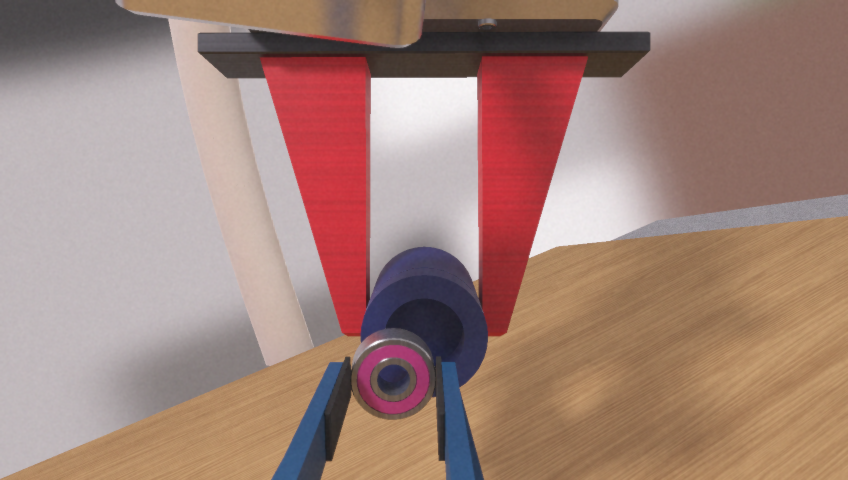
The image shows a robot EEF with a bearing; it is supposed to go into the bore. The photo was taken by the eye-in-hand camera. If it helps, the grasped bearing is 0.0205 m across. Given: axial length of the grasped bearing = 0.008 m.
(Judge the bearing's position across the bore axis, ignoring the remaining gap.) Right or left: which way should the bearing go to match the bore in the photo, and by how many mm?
Right, 7.3 mm
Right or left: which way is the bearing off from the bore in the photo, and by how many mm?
Left, 7.3 mm
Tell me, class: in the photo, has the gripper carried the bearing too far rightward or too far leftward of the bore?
It has carried it too far leftward.
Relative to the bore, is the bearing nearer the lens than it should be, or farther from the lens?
Farther
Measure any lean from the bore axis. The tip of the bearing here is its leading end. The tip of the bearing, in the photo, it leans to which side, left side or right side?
left
